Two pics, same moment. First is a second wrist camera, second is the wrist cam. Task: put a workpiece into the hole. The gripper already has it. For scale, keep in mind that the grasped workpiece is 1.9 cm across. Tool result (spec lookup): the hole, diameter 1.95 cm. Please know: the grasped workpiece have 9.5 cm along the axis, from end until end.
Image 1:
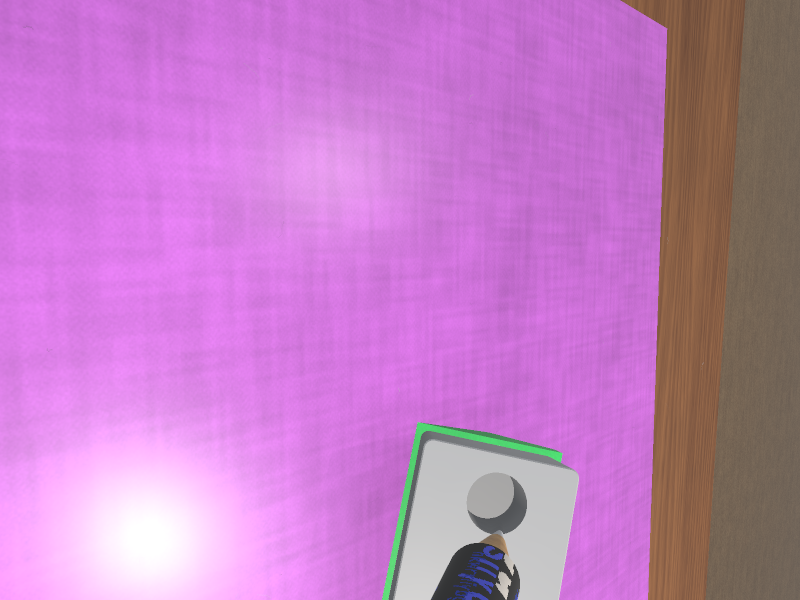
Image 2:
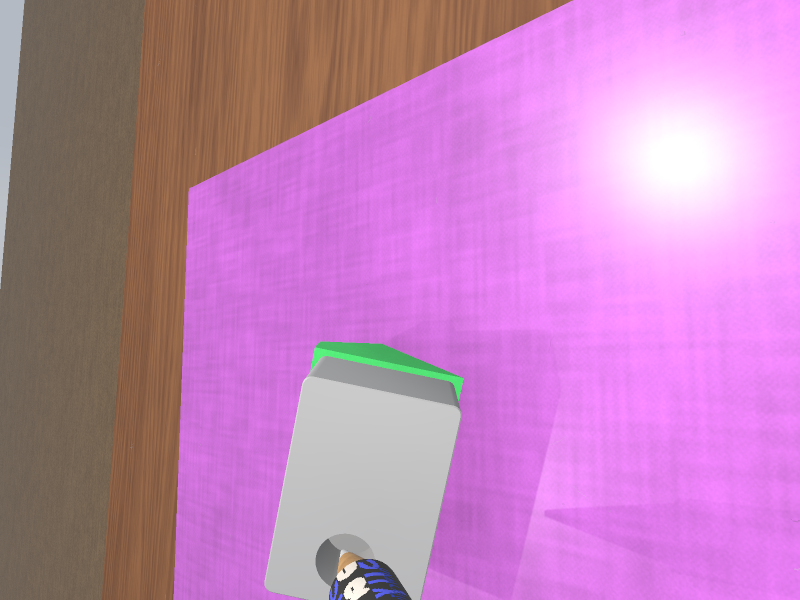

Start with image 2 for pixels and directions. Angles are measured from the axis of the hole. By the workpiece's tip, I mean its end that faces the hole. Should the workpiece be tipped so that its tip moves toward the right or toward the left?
Its tip should move toward the right.
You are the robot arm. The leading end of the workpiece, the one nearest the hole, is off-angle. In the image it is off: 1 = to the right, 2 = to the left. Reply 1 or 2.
2
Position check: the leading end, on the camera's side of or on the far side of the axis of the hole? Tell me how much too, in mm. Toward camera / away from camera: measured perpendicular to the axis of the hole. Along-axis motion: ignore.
camera's side, 7 mm
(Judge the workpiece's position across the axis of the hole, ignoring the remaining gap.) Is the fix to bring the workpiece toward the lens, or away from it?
Away from the lens, 7 mm.
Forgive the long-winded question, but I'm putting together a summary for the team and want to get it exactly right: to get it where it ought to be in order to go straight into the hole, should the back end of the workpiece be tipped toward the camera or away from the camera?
Away
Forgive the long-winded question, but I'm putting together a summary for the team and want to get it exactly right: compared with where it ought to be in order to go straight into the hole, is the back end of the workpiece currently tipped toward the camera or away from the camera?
Toward
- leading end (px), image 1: (499, 533)
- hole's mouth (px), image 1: (496, 503)
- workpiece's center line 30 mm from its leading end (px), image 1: (484, 576)
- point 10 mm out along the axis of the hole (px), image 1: (501, 509)
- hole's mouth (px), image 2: (345, 562)
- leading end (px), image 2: (343, 552)
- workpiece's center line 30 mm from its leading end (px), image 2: (363, 592)
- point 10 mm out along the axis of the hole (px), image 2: (341, 579)
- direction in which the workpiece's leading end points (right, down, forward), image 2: [-0.25, 0.04, 0.97]
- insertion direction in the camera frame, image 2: [0.03, -0.11, 0.99]
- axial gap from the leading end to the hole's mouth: 8 mm
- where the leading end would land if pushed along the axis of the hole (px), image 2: (346, 540)
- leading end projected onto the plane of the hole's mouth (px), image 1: (496, 527)
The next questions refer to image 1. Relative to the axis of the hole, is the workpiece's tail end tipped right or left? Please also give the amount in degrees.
left, 16°
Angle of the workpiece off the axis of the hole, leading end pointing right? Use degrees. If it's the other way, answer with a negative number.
16
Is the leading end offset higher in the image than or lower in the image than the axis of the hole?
lower
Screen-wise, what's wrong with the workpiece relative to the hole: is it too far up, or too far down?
It's too far down on the screen.
